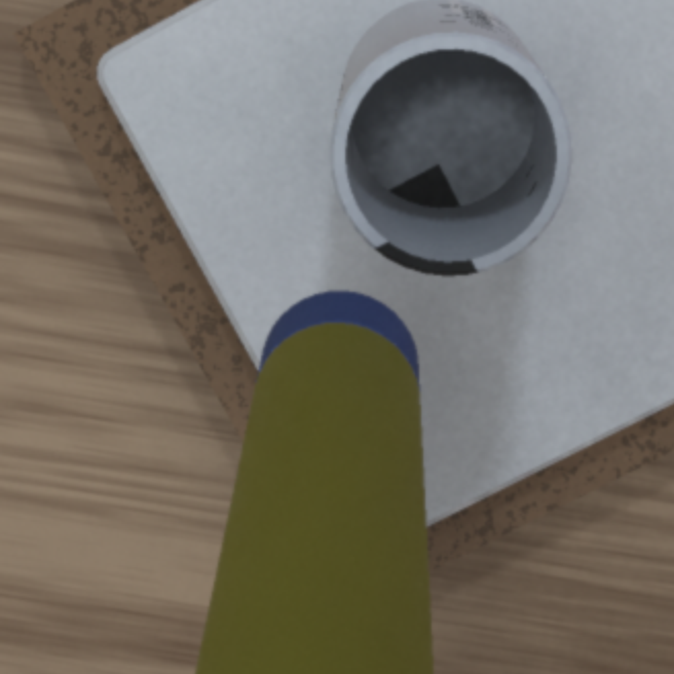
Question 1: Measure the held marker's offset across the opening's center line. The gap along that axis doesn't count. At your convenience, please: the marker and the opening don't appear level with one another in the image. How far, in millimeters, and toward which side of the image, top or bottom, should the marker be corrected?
Toward the top, 19.7 mm
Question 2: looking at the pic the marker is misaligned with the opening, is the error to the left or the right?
to the left
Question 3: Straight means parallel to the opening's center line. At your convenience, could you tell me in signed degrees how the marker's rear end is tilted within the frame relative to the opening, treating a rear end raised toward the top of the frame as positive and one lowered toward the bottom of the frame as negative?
-2.3°
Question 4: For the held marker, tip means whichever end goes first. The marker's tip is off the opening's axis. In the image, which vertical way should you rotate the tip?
Down
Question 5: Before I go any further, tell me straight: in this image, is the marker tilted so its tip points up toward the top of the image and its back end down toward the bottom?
Yes
